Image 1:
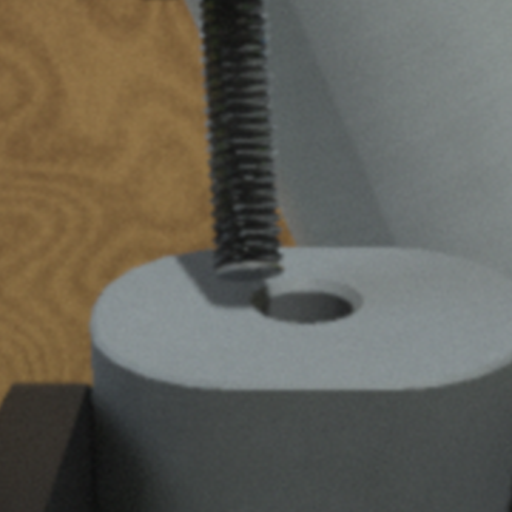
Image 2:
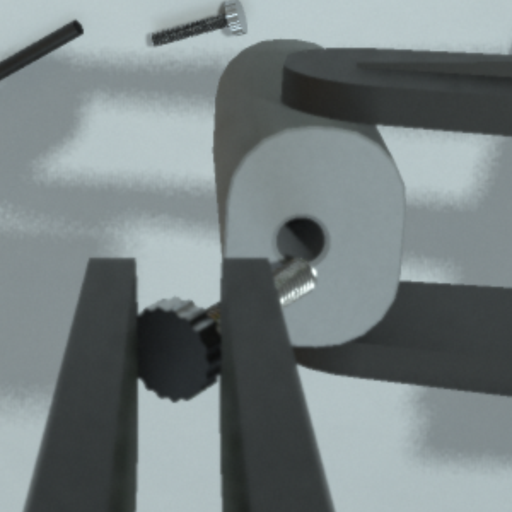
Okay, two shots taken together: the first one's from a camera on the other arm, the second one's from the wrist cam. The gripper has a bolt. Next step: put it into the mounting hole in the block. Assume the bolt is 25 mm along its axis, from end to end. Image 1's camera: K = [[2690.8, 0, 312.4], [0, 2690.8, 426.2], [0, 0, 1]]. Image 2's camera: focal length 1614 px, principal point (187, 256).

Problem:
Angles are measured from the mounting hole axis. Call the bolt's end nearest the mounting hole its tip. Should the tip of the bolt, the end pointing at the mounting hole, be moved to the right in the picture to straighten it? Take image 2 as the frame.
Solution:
No
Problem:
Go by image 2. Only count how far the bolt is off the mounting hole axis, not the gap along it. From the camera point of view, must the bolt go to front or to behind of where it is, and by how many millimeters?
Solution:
To front, 3 mm
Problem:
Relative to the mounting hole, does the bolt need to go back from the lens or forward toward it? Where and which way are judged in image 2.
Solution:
Forward toward the lens, 3 mm.
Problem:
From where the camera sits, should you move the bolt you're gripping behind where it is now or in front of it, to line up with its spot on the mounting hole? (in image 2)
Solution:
In front
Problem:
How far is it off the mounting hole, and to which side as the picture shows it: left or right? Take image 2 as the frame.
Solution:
1 mm to the left
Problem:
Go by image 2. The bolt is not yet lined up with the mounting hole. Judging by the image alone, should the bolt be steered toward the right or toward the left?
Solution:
Toward the right
